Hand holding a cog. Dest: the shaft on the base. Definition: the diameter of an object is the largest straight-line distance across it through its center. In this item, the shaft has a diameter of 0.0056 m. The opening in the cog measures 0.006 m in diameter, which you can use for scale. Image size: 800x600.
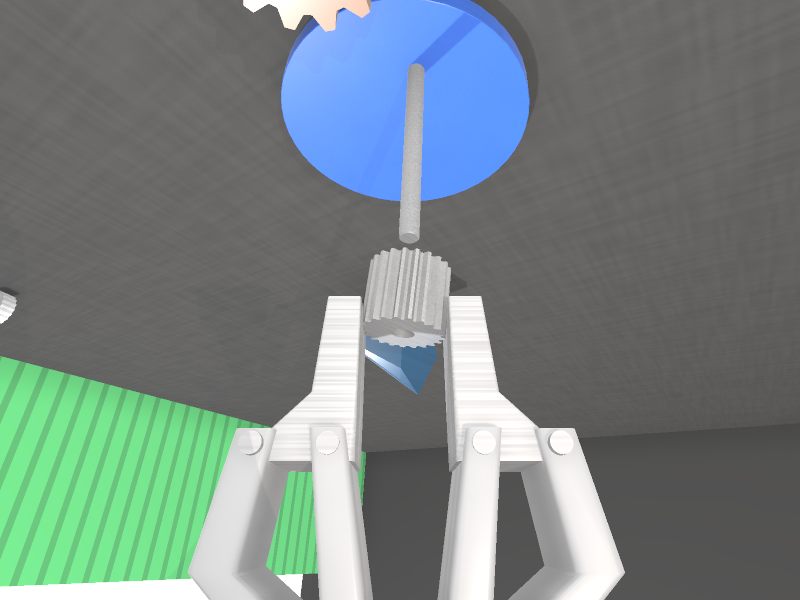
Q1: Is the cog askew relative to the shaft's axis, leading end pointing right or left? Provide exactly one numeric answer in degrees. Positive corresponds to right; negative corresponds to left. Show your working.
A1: Leading end at (410, 268)
10 mm back along its center line: (406, 303)
If it were straight, that would be at (409, 302)
The difference has a component of 2.9 px left
At about 3.97 px/mm, that's 2.9 / 3.97 = 0.7 mm
Its back end leans asin(0.7 / 10) = 4° that way, so its leading end points right
So: 4

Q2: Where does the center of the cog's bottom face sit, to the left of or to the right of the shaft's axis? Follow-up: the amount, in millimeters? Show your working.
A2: Leading end at (410, 268), shaft at (409, 238)
Gap along the axis ≈ 9.7 mm
Pushed straight on, it lands at (411, 237)
Its miss has a component of 2.7 px right
Scale that way ≈ 3.69 px/mm
Offset = 2.7 / 3.69 = 0.7 mm
So: Right, 0.7 mm

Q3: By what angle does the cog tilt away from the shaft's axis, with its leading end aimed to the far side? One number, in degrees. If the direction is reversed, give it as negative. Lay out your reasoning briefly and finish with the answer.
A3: If it were straight, the cog would be seen about 59° from end-on
It's seen about 62° from end-on
Its back end leans 62 - 59 = 3° to the far side, so its leading end points to the near side
So: -3
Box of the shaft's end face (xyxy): [398, 232, 419, 244]
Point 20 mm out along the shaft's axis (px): (406, 304)
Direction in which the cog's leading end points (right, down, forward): [0.12, -0.91, 0.40]
